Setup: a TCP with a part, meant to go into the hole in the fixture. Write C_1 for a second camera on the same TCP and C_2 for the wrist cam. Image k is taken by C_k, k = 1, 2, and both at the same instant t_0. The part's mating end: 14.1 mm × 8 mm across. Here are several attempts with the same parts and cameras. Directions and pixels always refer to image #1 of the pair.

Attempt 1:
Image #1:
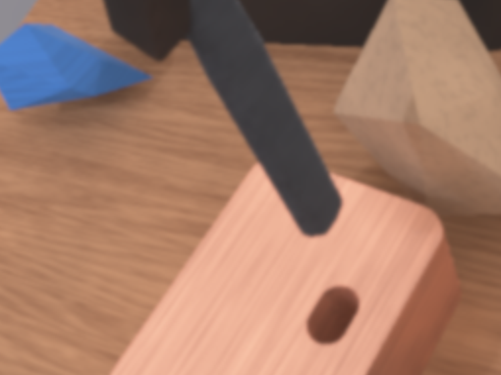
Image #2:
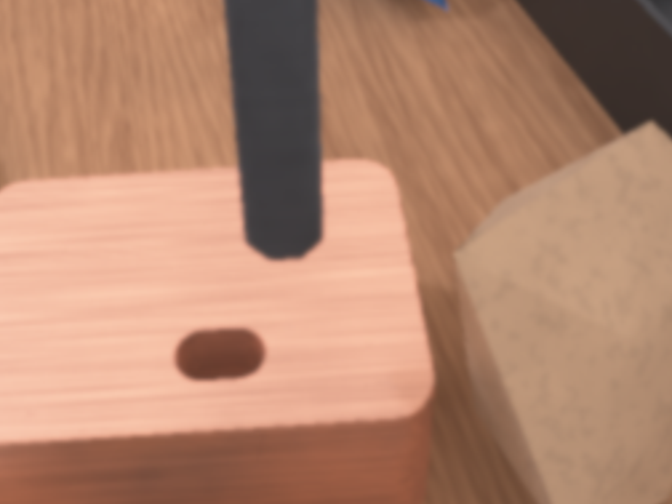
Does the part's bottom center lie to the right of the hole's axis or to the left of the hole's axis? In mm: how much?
Right, 9.6 mm
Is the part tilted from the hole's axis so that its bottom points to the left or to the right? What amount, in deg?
Right, 1 deg

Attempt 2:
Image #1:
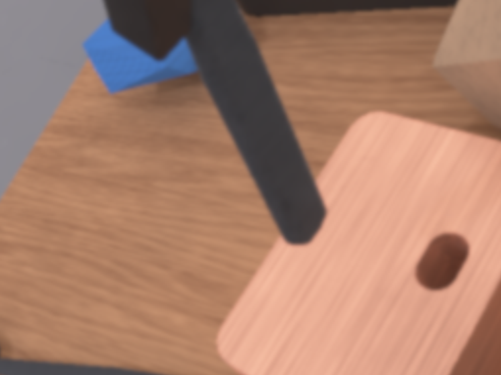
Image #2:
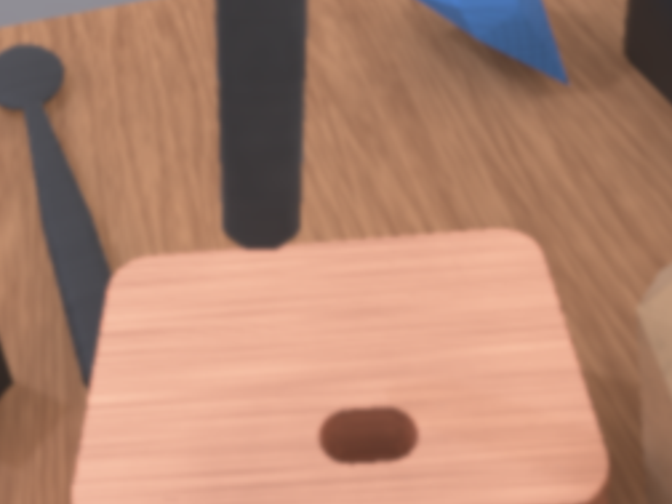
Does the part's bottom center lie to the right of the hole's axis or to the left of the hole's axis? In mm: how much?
Left, 23.6 mm
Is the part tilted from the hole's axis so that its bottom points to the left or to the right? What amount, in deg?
Left, 8 deg

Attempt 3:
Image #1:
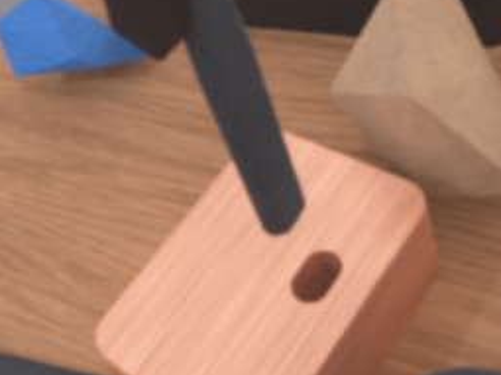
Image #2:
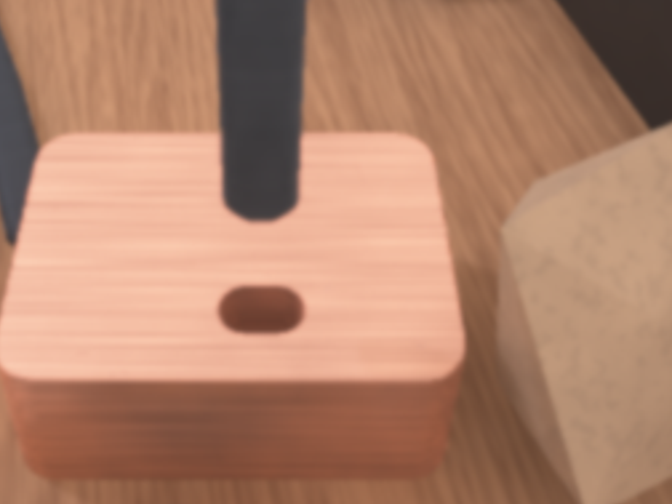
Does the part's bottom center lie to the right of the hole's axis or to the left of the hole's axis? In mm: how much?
Left, 1.3 mm
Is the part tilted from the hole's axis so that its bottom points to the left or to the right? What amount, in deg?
Left, 2 deg
